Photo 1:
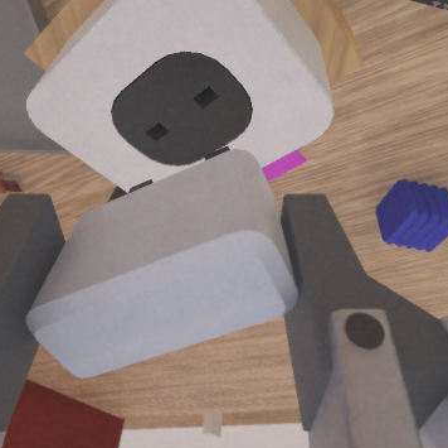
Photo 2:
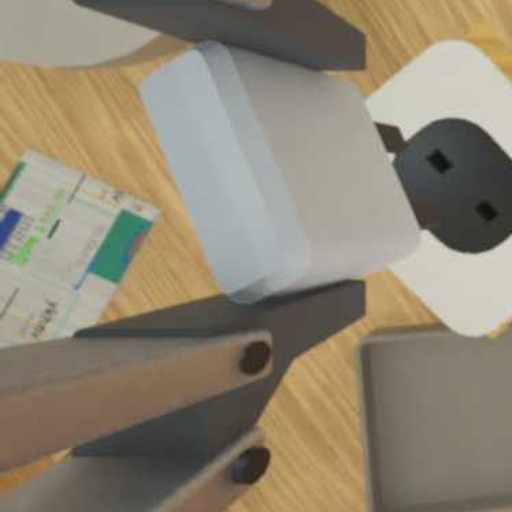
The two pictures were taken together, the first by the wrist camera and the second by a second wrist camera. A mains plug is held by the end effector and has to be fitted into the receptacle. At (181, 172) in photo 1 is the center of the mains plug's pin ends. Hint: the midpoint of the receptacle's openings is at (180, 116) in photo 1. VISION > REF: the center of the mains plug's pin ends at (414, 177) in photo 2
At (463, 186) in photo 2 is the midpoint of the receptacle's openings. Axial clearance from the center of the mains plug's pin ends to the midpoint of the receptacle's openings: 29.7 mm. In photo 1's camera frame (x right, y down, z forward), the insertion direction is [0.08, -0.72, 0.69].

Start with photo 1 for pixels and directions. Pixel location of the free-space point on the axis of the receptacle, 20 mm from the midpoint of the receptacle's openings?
(170, 159)
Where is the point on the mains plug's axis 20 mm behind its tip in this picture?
(174, 216)
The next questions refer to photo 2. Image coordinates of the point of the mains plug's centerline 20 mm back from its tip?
(354, 175)
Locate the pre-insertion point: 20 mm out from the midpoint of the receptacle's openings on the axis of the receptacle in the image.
(444, 192)
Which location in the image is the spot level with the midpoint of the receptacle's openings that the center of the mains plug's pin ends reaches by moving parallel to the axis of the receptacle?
(448, 172)
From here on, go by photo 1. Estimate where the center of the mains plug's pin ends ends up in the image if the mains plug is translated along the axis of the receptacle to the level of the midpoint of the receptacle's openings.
(194, 105)
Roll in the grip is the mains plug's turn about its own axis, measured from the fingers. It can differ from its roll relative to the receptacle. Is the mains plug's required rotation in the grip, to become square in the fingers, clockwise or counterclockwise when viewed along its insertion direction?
Clockwise
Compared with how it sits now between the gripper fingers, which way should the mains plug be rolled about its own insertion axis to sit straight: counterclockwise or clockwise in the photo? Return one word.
clockwise
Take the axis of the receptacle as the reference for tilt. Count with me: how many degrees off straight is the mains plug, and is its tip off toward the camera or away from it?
18 degrees, away from the camera.
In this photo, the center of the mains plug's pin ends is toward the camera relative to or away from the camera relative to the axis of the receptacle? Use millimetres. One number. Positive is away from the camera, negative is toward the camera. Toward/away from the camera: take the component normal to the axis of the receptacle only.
-6
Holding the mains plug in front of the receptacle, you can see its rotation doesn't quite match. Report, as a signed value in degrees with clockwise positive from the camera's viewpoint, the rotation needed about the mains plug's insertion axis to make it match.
-15 degrees
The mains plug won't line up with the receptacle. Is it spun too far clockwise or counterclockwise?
It's spun 15° too far clockwise.
